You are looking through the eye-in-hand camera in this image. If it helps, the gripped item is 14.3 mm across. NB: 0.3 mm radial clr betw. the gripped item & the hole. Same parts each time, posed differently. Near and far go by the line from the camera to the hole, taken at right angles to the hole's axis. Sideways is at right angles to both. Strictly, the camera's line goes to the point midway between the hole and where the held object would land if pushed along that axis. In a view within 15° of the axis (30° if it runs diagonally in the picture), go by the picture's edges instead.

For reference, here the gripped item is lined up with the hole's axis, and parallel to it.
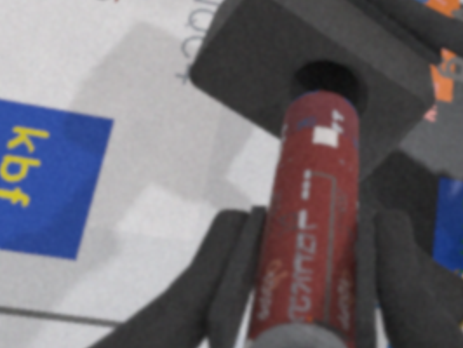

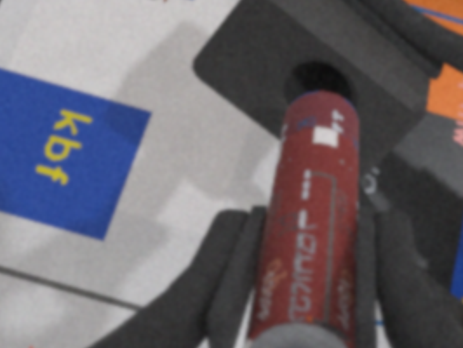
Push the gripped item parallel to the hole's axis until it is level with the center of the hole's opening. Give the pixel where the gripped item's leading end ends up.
(333, 90)

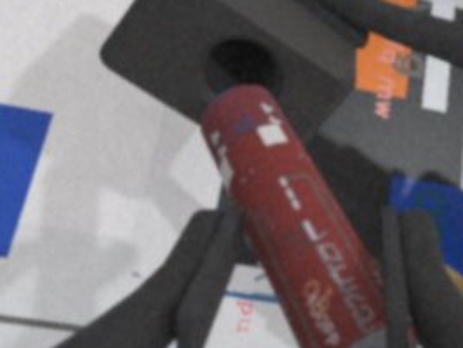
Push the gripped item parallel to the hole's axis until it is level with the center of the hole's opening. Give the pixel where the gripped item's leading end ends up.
(245, 87)

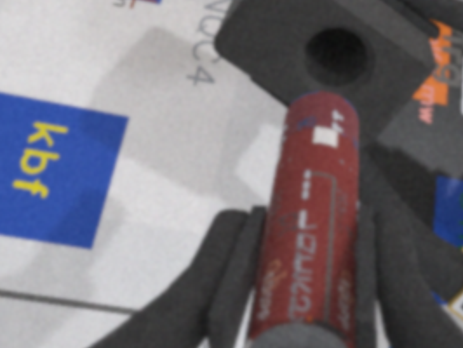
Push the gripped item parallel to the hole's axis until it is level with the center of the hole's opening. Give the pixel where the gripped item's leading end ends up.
(325, 64)

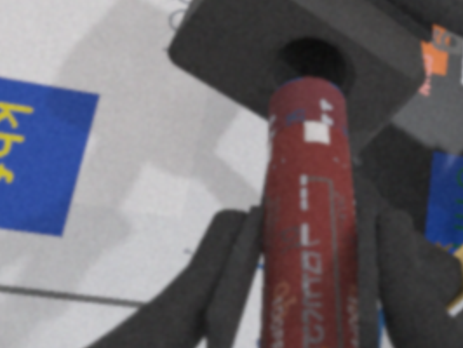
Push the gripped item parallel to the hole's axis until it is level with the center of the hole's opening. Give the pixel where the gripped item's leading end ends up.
(309, 86)

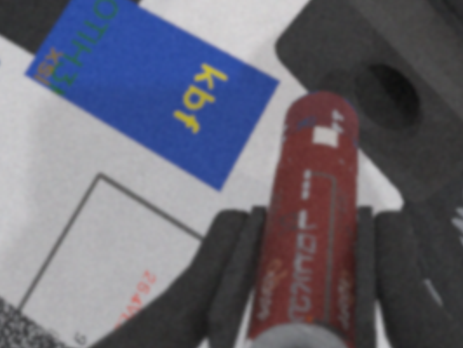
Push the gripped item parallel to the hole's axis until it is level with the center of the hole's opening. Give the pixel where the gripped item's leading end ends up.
(349, 95)

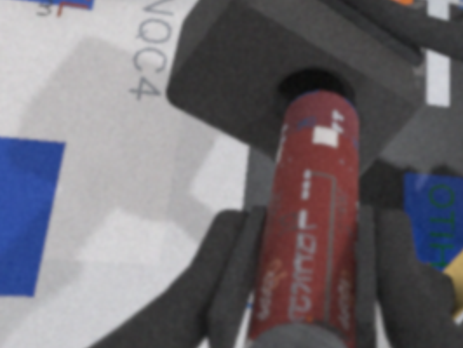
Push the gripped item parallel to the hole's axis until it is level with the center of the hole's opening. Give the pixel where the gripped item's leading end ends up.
(319, 107)
